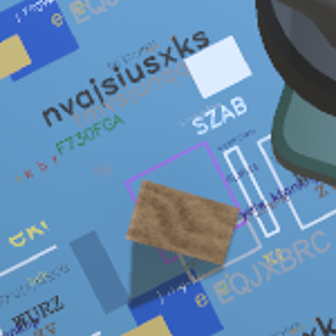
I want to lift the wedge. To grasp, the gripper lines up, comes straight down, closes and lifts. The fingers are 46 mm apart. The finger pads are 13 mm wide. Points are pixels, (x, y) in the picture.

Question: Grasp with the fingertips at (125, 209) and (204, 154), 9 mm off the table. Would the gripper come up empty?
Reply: Yes
